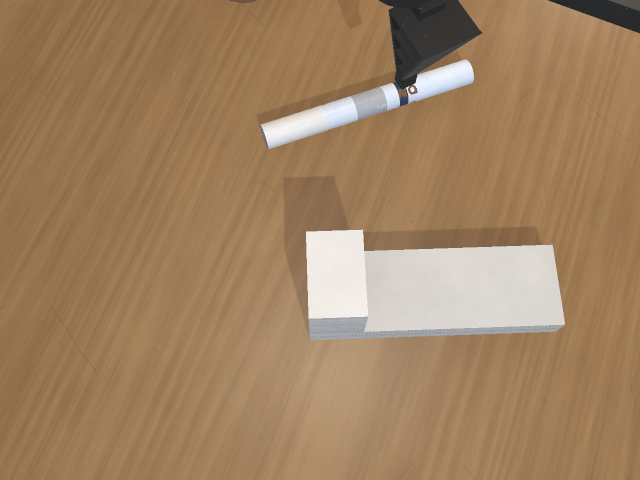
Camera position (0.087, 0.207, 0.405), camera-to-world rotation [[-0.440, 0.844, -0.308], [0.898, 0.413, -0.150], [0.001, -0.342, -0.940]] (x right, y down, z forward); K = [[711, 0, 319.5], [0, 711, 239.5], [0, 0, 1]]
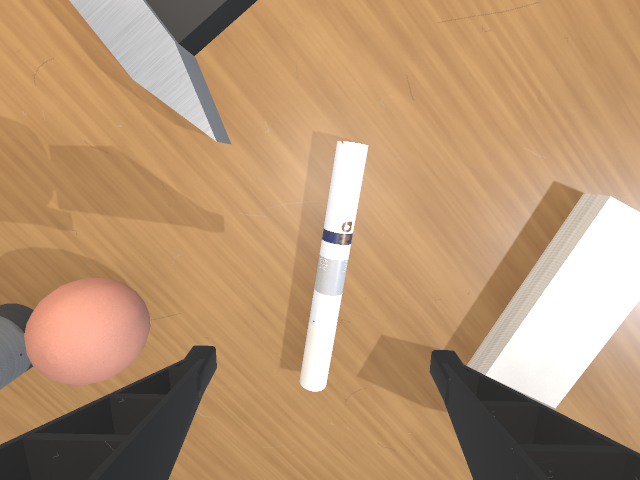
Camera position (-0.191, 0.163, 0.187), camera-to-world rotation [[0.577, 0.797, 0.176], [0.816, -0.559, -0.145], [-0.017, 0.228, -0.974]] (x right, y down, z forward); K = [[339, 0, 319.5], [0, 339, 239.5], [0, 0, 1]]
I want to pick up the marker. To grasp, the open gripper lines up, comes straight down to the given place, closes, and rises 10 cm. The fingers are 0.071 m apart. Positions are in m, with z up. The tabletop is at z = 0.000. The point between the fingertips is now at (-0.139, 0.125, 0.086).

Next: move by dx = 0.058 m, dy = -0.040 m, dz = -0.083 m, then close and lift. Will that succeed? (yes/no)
no

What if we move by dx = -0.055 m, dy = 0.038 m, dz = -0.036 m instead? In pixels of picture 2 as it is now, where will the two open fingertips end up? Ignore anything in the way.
(231, 152) and (413, 154)

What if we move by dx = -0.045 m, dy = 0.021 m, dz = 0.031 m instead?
(116, 232) and (450, 236)

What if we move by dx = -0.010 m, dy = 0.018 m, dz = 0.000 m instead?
(239, 306) and (461, 310)

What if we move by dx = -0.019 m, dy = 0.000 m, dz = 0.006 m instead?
(170, 322) and (403, 326)

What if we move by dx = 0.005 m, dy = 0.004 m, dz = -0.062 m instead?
(266, 293) and (405, 296)

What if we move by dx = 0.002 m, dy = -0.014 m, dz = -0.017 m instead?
(204, 354) and (386, 357)

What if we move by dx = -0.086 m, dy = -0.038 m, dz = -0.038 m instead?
(43, 199) and (214, 201)

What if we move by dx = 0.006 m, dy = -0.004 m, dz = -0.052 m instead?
(252, 310) and (398, 312)
